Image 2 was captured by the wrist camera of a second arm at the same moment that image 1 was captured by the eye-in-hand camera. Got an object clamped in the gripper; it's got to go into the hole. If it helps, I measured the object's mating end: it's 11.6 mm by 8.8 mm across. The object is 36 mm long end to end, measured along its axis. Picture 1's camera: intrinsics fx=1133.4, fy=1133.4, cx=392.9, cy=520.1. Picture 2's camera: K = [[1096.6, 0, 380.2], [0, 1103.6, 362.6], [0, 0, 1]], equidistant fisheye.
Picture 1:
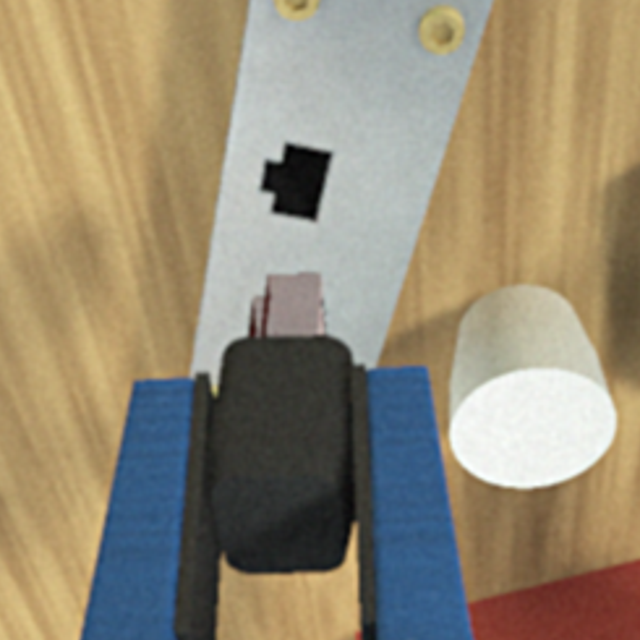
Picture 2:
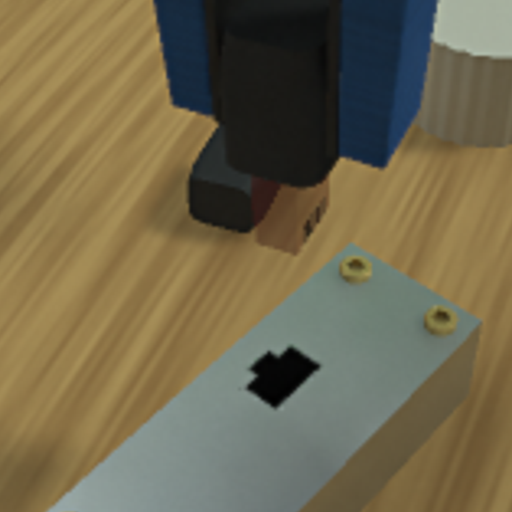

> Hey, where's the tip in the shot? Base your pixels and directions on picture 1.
x=298, y=311
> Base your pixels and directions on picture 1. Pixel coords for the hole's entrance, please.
x=301, y=183
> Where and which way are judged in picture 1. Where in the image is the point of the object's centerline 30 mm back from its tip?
x=284, y=483
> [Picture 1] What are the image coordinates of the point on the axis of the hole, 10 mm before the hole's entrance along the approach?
x=299, y=222
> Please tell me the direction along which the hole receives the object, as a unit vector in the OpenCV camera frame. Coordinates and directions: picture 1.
[-0.03, -0.75, 0.66]
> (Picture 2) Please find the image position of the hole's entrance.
x=283, y=376
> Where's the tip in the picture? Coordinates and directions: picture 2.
x=293, y=226
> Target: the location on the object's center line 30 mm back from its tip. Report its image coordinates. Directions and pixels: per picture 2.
x=290, y=56
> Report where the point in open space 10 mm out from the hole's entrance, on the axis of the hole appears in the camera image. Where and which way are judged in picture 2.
x=282, y=339
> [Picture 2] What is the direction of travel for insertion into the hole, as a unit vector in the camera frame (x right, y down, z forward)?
[-0.05, 0.62, 0.78]
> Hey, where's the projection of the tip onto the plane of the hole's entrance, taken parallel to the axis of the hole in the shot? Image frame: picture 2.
x=294, y=366
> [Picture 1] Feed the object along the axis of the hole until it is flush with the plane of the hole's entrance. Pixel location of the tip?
x=305, y=165
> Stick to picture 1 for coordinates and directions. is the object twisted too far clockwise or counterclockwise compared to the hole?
counterclockwise
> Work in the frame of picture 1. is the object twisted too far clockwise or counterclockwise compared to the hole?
counterclockwise
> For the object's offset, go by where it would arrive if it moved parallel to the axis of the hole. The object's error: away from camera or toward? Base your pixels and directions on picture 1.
Toward the camera.
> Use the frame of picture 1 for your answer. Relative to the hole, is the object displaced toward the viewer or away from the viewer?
Toward the viewer
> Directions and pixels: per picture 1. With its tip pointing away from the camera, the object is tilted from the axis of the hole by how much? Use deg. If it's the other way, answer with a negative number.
1.2
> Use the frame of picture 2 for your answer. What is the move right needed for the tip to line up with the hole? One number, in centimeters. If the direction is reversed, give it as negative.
-0.2
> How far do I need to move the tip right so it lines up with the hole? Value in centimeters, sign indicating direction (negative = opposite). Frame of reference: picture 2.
-0.2
